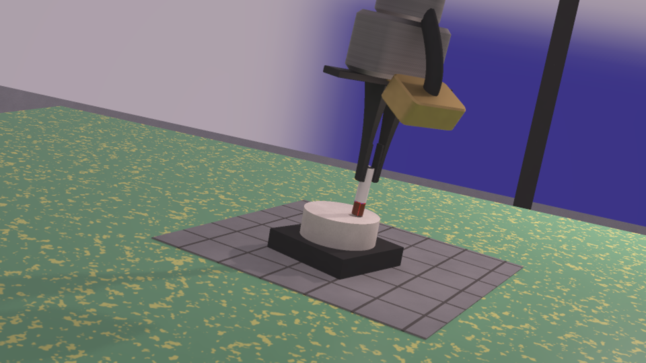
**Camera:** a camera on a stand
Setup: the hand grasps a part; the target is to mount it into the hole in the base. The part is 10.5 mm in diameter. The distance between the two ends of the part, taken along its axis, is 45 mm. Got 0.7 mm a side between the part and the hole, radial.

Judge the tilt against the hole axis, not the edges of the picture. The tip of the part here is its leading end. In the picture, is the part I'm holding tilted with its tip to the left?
Yes
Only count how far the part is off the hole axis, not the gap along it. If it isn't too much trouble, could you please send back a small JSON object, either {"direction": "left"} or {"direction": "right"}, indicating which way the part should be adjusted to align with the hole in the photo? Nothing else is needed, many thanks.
{"direction": "left"}
